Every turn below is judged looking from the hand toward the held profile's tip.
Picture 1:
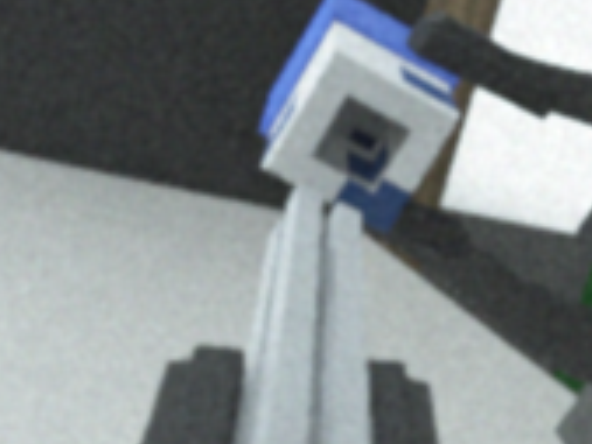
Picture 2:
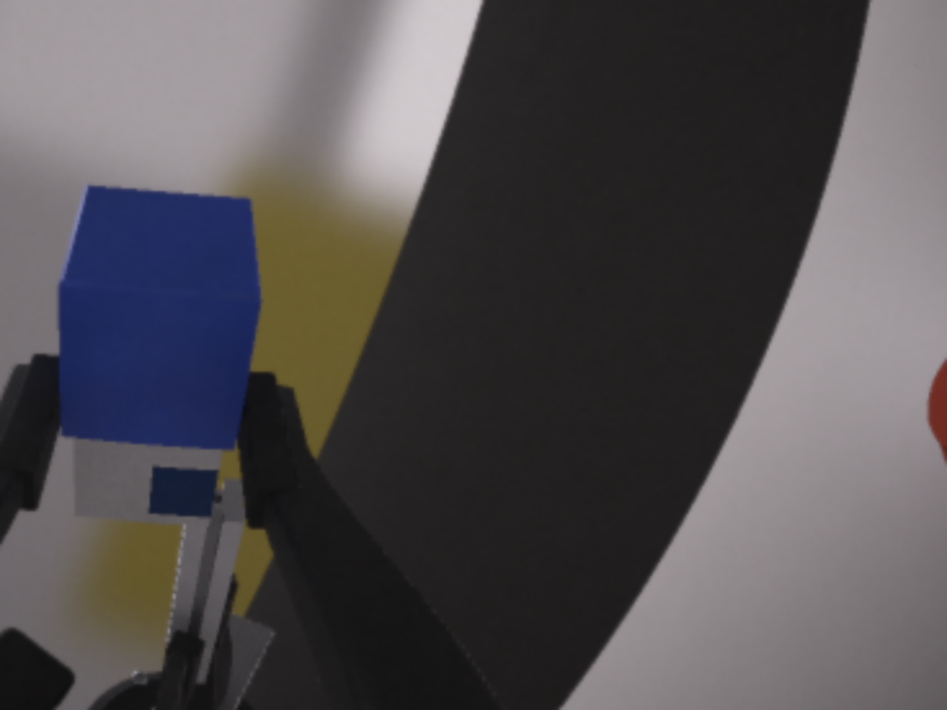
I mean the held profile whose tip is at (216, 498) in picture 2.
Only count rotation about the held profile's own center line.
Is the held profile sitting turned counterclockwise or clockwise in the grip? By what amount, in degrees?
22° clockwise
